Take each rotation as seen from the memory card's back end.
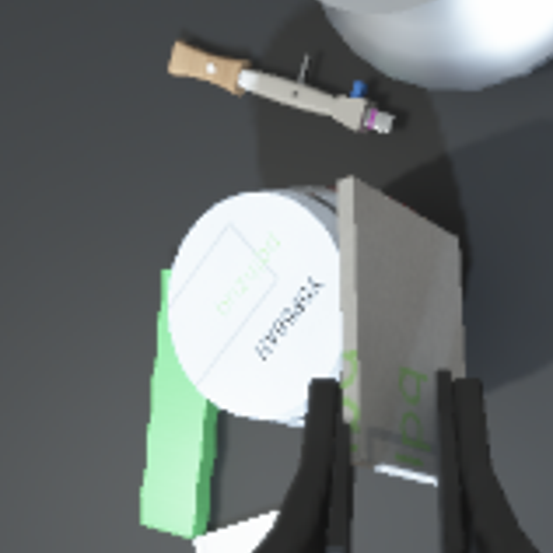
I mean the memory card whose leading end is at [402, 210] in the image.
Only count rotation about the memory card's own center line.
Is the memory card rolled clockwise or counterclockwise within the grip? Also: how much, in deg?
32 degrees counterclockwise
